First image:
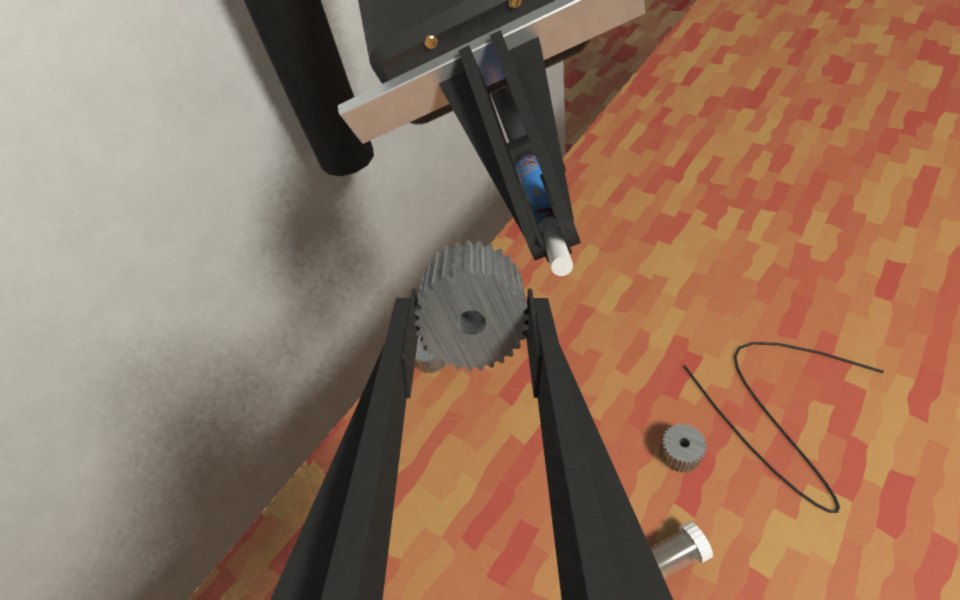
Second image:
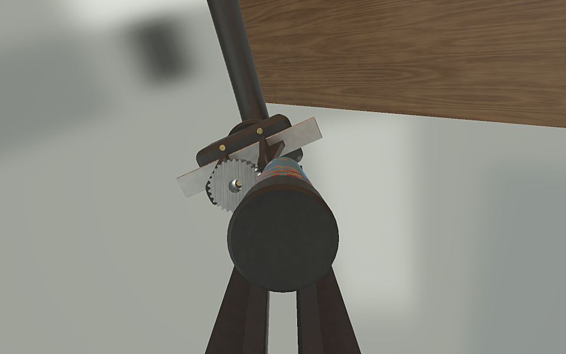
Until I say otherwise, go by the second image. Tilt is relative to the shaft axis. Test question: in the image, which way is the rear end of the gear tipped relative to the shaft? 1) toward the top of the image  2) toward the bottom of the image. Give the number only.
2
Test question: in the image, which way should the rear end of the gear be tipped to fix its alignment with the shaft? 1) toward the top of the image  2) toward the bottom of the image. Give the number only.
1
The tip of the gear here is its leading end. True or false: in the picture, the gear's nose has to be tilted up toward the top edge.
False
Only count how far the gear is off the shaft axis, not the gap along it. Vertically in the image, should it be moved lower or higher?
Higher
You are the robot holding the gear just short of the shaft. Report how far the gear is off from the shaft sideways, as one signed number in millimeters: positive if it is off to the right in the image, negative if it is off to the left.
-24.1 mm
